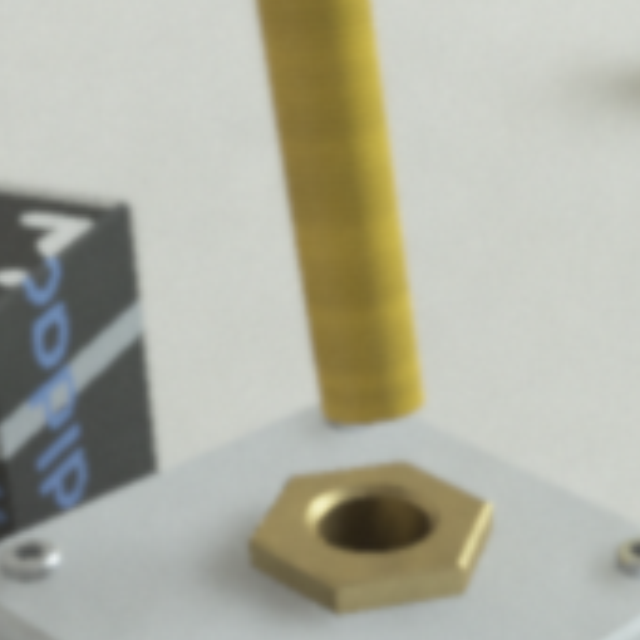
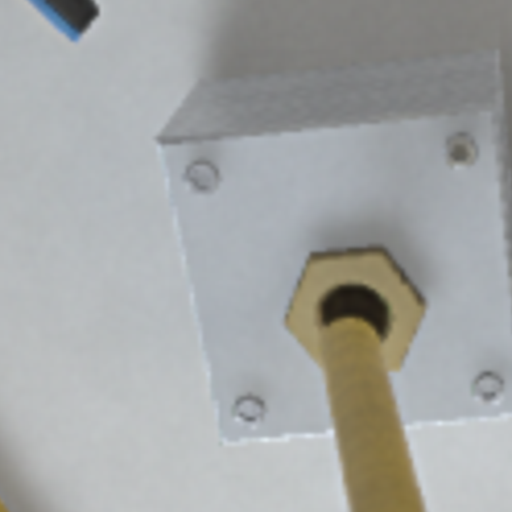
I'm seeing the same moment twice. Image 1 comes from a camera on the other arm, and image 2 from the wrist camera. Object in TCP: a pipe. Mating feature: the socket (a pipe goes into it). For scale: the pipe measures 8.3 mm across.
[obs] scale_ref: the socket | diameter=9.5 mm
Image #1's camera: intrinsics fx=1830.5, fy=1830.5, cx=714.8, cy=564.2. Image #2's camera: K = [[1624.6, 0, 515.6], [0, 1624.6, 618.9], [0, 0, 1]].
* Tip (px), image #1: x=373, y=405
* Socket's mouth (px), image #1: x=373, y=517
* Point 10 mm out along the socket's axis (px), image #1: x=370, y=411
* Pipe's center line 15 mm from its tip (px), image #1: x=346, y=222
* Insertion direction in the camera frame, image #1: [-0.08, 0.84, 0.54]
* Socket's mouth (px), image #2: x=354, y=317
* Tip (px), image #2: x=349, y=347
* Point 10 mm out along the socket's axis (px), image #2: x=348, y=343
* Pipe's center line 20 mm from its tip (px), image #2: x=362, y=405
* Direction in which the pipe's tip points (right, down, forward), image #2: [-0.17, -0.50, 0.85]
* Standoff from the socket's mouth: 1.03 cm
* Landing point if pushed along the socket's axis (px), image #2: x=356, y=320
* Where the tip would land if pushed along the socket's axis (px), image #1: x=376, y=514
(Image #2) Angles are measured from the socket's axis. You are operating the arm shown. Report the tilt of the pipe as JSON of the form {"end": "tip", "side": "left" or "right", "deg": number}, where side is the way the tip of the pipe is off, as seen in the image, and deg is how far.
{"end": "tip", "side": "left", "deg": 9}
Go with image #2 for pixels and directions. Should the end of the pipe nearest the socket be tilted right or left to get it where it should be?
right
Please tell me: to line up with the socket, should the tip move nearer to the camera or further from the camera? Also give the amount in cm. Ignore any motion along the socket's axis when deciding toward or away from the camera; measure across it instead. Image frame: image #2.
Nearer, 0.04 cm
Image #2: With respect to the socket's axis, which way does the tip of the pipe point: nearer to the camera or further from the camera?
Further
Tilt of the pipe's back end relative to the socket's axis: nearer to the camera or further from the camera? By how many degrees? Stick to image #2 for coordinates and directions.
Nearer, 3°
